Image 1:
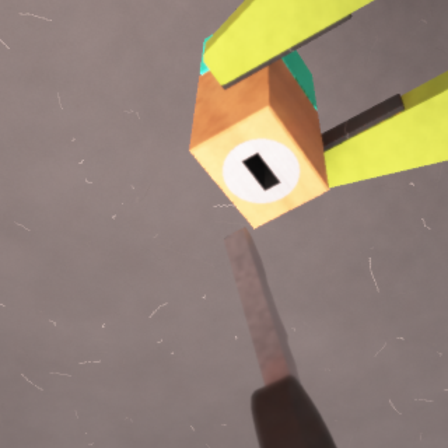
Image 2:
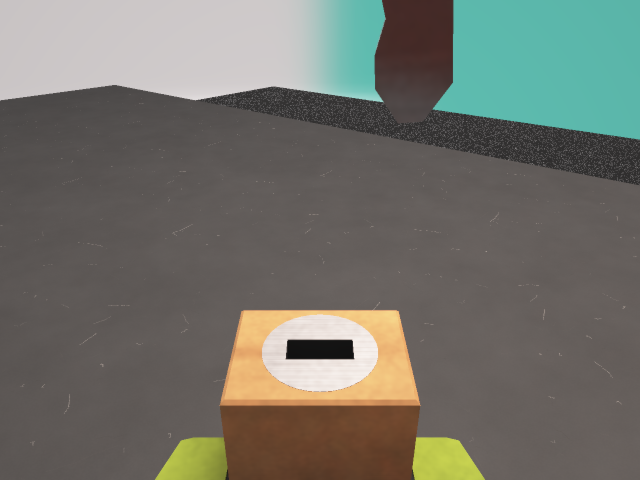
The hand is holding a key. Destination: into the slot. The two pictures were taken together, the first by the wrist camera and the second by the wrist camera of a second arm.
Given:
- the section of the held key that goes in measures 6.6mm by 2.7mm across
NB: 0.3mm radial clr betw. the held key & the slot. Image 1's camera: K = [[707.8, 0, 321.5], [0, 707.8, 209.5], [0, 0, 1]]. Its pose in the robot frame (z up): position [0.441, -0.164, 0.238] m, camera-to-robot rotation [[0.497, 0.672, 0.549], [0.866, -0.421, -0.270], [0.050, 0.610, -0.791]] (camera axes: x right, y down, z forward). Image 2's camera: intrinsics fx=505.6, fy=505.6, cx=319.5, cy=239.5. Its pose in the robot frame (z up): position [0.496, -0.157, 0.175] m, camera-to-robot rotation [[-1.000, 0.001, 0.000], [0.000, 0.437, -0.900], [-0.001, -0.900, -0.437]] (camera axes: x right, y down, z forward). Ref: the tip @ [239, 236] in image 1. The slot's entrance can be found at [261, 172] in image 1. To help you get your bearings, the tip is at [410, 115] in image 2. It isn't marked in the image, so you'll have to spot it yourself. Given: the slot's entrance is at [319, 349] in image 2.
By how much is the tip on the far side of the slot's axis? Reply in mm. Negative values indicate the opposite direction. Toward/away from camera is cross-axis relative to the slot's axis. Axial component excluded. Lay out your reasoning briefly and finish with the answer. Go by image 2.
Image 2: tip at [410, 115], slot at [319, 349]
Image 1: tip at [239, 236], slot at [261, 172]
Let g be the gap along the axis, d the offset away from image 2's camera, and s the offset to the right in image 2
s ≈ 7.6 mm
In image 2 it looks 19.0 mm out along the axis: 0.77 g + 0.64 d - 0.06 s = 19.0
In image 1 it looks -3.0 mm across the axis (right is positive): -0.89 d - 0.45 s = -3.0
Solving: g = 25.7 mm, d = -0.5 mm
Answer: -0.5
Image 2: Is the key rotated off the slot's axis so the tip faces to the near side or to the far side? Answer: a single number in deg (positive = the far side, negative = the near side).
10
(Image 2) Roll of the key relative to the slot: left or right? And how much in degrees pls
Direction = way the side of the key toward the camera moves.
Left, 10°
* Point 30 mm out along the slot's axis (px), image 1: [263, 297]
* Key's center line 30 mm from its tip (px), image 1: [299, 429]
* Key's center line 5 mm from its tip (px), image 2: [407, 54]
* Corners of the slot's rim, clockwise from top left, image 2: [287, 339], [352, 339], [354, 360], [285, 360]
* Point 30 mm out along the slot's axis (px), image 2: [319, 60]
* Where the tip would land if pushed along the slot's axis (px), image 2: [390, 356]
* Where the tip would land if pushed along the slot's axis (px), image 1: [241, 135]
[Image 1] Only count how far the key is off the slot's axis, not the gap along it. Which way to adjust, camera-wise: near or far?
Far.
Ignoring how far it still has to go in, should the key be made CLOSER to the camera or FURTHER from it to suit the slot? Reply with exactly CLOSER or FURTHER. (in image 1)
FURTHER
